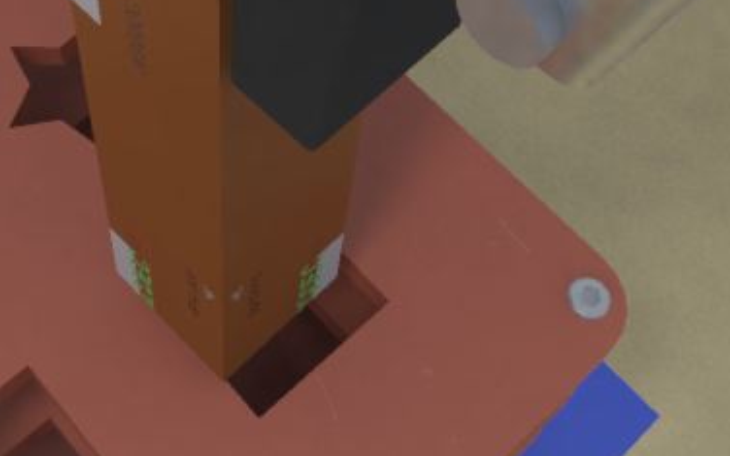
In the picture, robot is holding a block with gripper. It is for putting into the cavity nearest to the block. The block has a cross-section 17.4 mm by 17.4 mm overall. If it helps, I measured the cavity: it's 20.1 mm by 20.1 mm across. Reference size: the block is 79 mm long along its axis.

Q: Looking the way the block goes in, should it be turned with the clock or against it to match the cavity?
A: With it
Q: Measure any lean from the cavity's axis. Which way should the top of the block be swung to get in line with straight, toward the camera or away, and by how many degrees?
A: Toward the camera, 3°
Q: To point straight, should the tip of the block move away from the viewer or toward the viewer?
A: away
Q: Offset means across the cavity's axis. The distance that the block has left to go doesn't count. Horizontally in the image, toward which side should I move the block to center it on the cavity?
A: The right.
